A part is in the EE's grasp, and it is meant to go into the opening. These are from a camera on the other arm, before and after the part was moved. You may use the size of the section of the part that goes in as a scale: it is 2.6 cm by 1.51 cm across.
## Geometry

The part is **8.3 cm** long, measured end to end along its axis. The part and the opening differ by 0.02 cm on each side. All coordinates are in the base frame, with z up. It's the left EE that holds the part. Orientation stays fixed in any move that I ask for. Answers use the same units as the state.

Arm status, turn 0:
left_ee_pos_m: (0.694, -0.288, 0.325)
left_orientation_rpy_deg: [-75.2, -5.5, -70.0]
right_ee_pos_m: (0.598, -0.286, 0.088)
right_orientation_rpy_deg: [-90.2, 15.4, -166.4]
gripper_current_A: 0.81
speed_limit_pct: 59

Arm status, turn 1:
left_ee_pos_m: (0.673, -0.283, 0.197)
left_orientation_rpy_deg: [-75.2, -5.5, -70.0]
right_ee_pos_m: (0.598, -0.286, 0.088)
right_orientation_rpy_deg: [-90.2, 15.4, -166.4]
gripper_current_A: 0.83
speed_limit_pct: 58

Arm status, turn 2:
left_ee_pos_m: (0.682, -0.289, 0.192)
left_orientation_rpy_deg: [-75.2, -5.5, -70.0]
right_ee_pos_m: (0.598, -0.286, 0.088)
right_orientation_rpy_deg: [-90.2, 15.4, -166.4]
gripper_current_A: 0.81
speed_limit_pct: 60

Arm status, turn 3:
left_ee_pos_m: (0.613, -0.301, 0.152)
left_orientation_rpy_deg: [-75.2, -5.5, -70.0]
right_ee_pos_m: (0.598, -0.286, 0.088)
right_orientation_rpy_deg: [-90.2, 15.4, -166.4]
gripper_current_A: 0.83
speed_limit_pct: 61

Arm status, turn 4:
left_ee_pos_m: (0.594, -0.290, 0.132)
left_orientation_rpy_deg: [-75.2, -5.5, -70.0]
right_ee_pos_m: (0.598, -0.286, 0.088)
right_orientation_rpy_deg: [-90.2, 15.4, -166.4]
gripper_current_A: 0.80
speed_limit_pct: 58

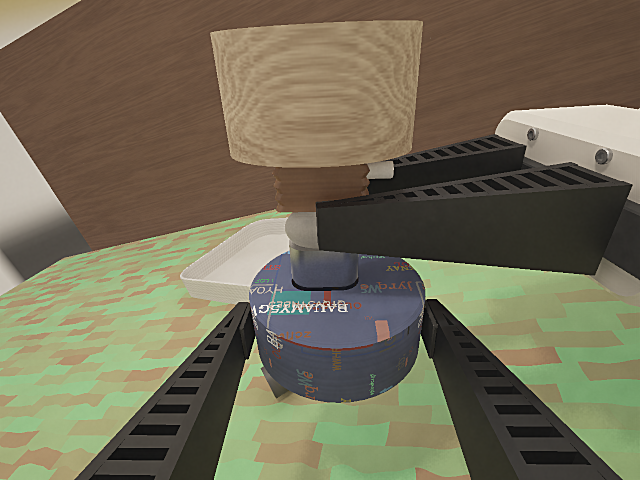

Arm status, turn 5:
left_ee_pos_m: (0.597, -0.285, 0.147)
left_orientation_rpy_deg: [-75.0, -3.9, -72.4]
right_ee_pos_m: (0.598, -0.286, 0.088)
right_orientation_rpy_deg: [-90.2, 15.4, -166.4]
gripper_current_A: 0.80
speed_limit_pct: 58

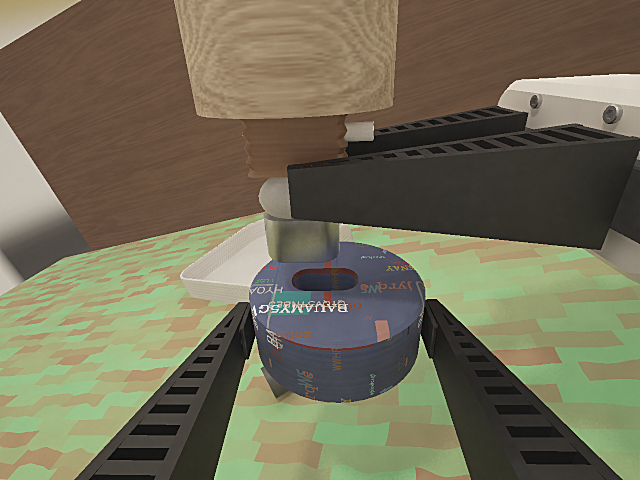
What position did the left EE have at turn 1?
(0.673, -0.283, 0.197)
